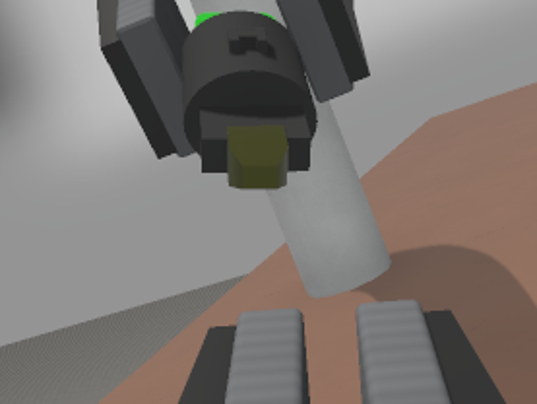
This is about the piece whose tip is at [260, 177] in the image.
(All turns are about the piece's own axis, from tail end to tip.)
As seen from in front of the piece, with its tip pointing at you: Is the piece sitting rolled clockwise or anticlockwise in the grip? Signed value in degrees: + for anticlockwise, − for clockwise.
-23
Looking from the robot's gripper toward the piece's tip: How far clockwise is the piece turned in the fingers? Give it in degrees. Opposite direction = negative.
-23
